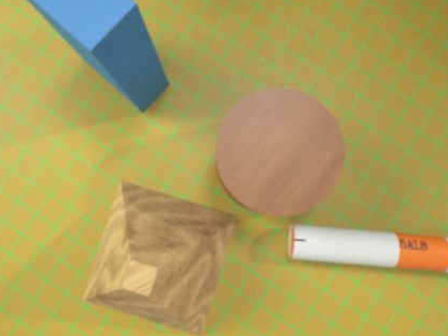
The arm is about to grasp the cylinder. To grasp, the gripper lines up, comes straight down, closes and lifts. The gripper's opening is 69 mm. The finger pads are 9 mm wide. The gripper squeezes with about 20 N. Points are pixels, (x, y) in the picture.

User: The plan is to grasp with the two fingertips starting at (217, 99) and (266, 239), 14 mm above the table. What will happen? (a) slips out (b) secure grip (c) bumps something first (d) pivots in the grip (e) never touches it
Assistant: b
